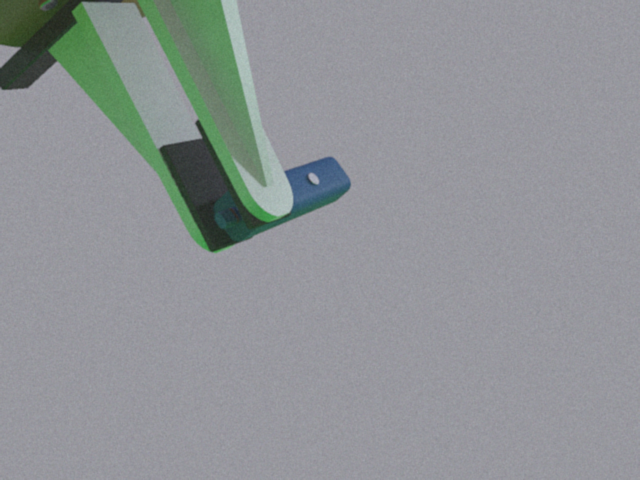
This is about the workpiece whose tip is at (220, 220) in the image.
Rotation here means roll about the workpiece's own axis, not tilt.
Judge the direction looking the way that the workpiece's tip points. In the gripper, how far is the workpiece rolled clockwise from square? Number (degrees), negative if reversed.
9
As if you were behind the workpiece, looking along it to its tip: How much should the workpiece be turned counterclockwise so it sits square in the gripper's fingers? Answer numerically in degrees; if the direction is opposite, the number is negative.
9
